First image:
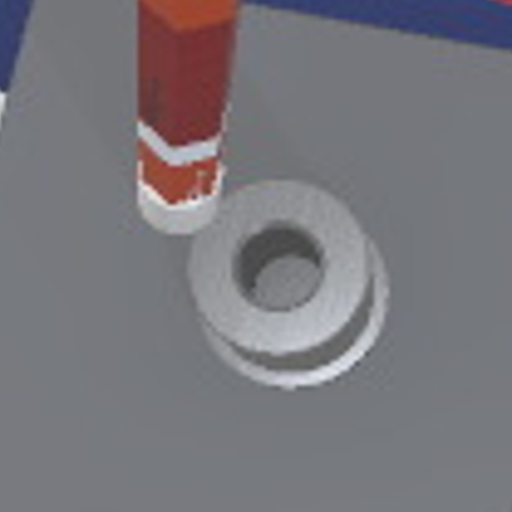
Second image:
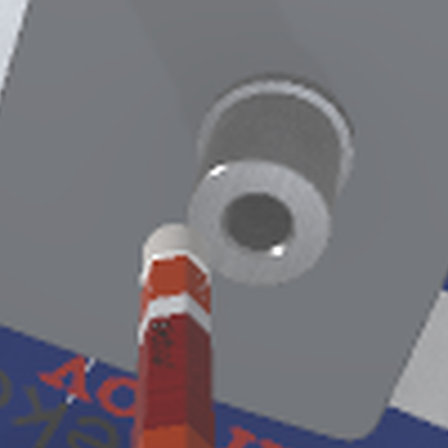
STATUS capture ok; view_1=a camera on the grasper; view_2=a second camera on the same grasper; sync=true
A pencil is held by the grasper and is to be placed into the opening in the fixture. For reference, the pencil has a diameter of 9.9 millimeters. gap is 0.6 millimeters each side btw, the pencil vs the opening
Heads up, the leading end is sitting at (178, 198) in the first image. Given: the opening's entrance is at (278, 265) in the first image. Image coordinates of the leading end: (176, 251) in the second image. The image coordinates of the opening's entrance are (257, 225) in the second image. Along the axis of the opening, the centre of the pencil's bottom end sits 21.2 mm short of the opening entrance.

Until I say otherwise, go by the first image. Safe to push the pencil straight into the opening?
No. Tilt the pencil's tail end 8 degrees to the left and 7 degrees toward the bottom of the picture, pivoting on its leading end. Shift the pencil 11 mm to the right and 6 mm toward the bottom of the picture. Then push it straight in.
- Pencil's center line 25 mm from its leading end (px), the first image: (182, 129)
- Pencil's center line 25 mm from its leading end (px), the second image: (175, 320)
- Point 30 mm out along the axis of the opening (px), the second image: (235, 319)
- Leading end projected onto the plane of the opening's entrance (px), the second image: (196, 189)
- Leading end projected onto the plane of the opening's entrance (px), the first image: (198, 227)

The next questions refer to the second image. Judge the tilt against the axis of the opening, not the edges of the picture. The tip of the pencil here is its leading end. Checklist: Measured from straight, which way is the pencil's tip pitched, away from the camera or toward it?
The tip is pitched 8° away from the camera.

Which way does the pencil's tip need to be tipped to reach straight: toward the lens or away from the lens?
Toward the lens, by 8°.
